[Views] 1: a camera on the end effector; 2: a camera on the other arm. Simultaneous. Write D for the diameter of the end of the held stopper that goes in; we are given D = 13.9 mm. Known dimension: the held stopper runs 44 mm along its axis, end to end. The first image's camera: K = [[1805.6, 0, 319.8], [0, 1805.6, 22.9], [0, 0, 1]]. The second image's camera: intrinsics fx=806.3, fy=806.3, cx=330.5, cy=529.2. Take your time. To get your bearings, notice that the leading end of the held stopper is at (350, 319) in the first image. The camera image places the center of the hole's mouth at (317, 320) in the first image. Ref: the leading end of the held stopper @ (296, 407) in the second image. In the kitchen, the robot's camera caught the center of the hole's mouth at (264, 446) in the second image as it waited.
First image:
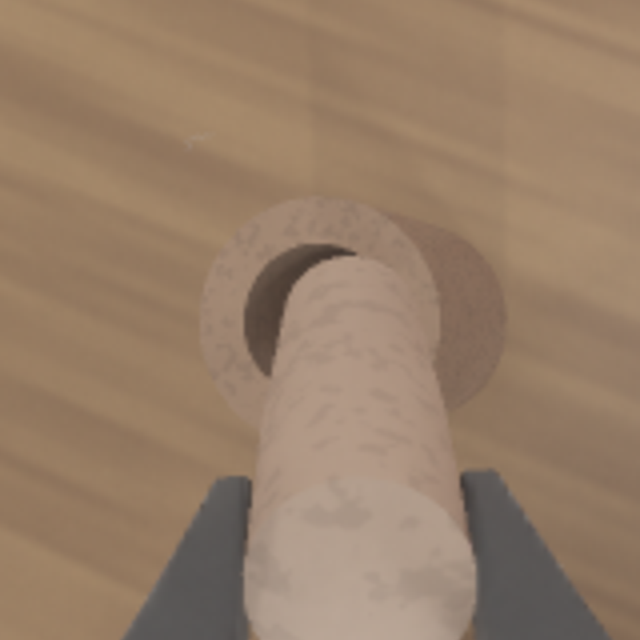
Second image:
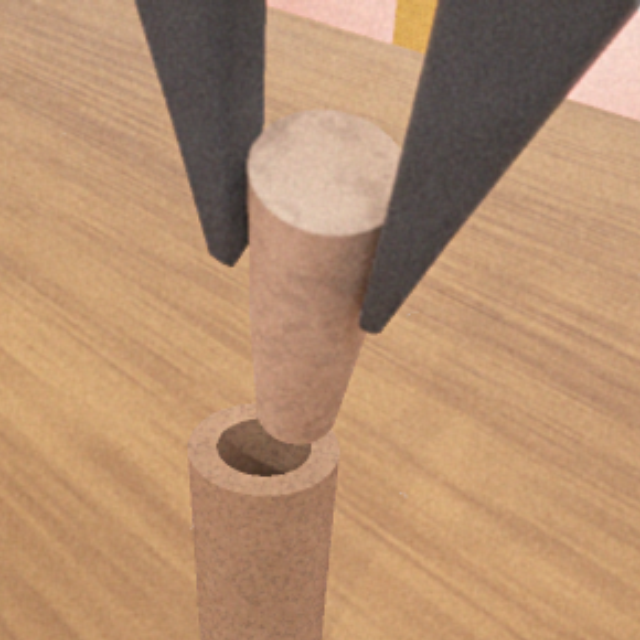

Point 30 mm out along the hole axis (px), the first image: (225, 321)
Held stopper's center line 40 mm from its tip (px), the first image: (358, 556)
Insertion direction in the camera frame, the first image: [0.23, 0.16, 0.96]
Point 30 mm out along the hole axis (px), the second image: (267, 254)
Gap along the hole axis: 8.5 mm
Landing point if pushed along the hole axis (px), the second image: (294, 455)
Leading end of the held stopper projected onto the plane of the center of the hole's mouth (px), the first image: (370, 319)

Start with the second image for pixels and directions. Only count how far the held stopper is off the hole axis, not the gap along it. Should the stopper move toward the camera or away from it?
away

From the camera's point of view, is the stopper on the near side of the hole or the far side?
The near side.

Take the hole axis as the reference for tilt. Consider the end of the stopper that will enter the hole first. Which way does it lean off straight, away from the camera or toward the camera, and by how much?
Away from the camera, 26°

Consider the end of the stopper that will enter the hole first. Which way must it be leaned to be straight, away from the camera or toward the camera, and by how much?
Toward the camera, 26°

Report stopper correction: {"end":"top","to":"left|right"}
{"end":"top","to":"left"}

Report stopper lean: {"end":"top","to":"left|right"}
{"end":"top","to":"right"}
